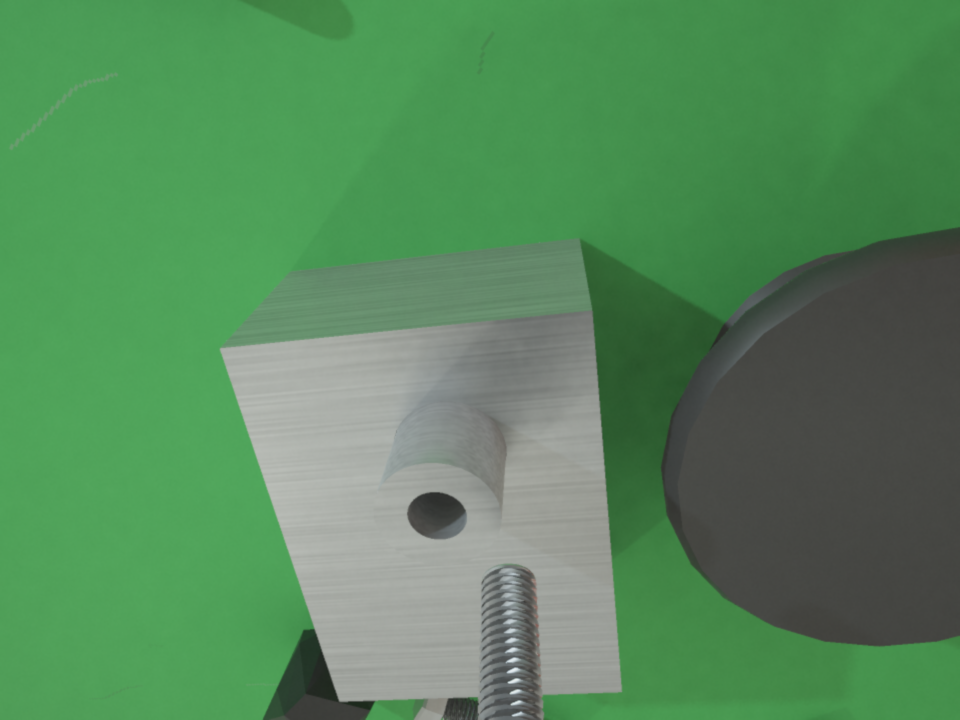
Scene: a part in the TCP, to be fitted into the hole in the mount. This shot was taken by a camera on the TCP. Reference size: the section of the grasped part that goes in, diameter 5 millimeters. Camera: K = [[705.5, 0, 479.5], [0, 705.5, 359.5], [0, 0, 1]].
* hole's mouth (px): (437, 516)
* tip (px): (508, 579)
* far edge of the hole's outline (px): (435, 539)
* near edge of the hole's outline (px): (439, 492)
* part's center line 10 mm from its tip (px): (510, 687)
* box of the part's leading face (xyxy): [481, 562, 535, 596]
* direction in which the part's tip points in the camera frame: [0.02, -0.58, 0.82]
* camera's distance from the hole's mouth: 6.8 cm
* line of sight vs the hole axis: 40°
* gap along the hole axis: 5.1 mm
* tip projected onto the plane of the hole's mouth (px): (510, 540)
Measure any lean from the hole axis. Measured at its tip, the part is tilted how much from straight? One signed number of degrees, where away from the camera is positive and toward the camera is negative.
-8°
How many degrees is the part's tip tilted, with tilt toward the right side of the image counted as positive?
-4°
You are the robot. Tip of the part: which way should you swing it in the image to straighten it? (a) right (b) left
a
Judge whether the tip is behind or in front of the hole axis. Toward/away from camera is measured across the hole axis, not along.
behind
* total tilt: 9°
